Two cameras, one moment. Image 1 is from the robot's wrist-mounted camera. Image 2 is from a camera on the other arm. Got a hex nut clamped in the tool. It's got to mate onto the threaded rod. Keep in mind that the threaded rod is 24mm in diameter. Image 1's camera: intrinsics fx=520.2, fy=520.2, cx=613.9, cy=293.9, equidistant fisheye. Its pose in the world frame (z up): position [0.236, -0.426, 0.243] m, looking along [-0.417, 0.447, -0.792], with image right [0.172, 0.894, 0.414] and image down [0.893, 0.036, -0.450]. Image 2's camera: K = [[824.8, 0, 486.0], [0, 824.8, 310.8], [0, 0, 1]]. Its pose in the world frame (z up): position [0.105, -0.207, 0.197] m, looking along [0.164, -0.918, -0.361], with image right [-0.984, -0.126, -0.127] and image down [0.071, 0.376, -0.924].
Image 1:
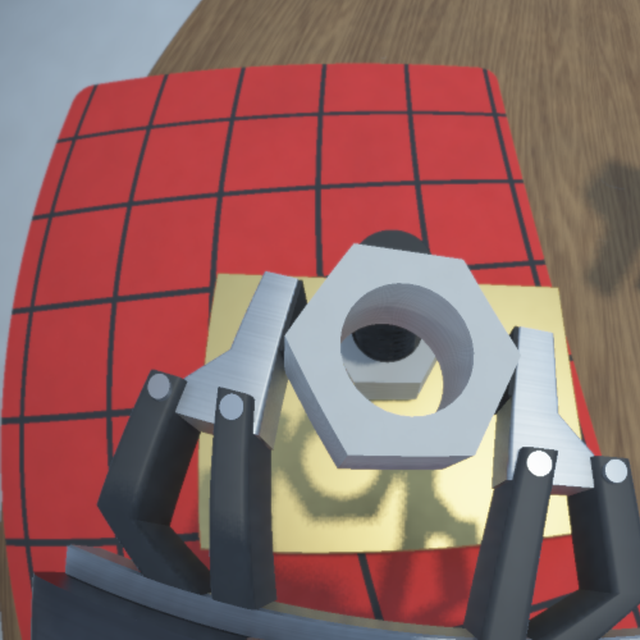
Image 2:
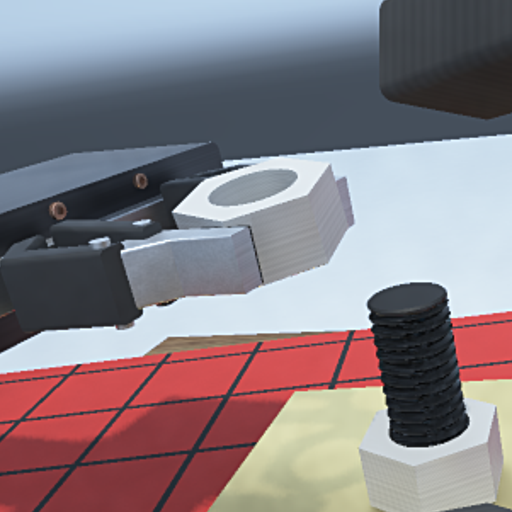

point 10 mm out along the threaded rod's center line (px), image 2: [400, 262]
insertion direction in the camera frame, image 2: [0.13, 0.92, 0.36]
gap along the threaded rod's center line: 15 mm
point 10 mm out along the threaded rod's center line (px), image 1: [395, 244]
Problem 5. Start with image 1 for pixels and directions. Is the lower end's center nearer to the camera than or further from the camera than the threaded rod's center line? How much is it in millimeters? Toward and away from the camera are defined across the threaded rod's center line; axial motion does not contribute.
37 mm nearer
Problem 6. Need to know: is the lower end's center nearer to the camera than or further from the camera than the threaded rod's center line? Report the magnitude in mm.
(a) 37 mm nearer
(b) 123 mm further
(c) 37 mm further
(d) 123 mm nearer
a
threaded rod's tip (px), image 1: [393, 264]
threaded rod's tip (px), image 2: [406, 295]
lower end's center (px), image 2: [275, 252]
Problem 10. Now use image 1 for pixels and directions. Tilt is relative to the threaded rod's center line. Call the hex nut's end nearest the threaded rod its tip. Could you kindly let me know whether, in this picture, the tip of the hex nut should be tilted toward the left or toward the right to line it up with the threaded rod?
The tip should be tilted toward the right.
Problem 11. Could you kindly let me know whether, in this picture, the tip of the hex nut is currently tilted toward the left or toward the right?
The tip is tilted toward the left.
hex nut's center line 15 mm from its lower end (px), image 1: [402, 356]
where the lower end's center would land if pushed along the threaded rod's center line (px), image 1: [386, 398]
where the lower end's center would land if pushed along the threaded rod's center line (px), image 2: [287, 302]
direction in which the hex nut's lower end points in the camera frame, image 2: [0.17, 0.85, 0.50]
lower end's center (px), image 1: [387, 378]
